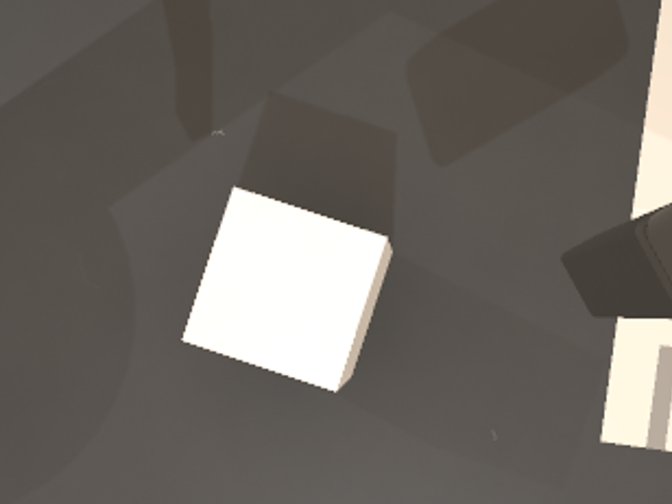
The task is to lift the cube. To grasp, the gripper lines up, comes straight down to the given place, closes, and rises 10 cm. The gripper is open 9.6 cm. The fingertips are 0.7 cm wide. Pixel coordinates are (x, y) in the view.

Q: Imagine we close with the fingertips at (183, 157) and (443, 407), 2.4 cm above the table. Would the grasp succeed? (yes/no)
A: yes
